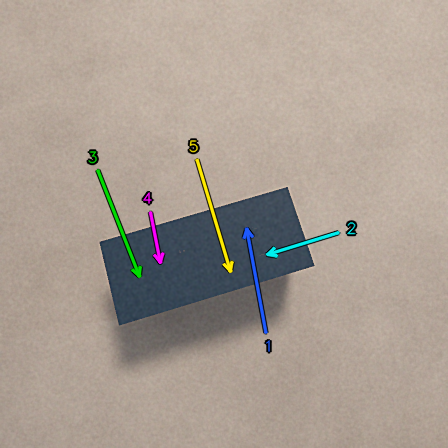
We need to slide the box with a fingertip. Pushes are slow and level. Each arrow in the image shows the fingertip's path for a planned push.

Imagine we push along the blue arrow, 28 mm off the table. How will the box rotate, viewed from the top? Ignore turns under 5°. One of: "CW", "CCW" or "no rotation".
CCW
